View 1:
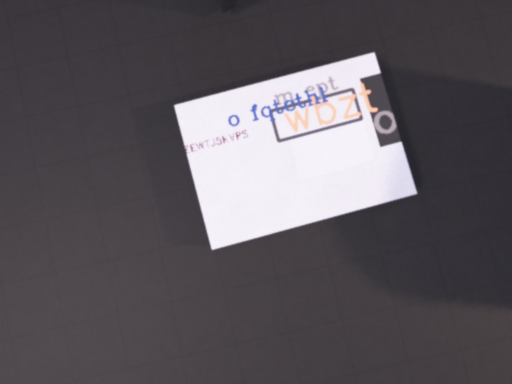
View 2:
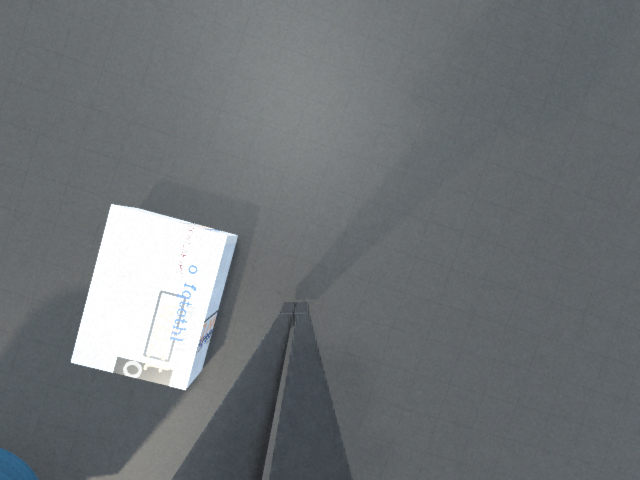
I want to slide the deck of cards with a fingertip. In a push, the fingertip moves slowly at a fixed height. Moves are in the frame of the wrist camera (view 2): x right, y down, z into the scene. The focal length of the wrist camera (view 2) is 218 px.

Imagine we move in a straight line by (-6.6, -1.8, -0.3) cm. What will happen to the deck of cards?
It slides, and turns counterclockwise by about 20° (seen from above).

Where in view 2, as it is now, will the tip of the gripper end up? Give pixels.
(178, 278)

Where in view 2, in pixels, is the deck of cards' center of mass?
(160, 294)

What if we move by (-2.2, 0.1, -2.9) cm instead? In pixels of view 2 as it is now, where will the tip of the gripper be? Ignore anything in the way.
(239, 332)

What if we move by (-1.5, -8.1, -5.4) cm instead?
(231, 113)

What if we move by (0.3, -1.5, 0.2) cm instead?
(302, 281)
